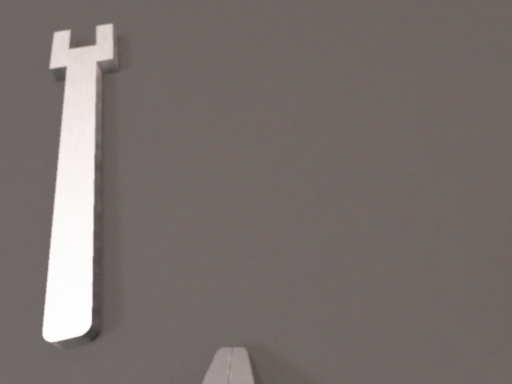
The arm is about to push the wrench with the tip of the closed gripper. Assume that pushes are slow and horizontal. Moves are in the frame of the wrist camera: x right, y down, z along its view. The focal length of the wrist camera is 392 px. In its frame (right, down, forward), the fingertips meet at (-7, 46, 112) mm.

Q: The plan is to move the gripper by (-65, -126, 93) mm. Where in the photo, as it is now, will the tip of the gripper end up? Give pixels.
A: (117, 38)

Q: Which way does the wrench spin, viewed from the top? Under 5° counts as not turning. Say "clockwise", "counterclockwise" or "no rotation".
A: no rotation
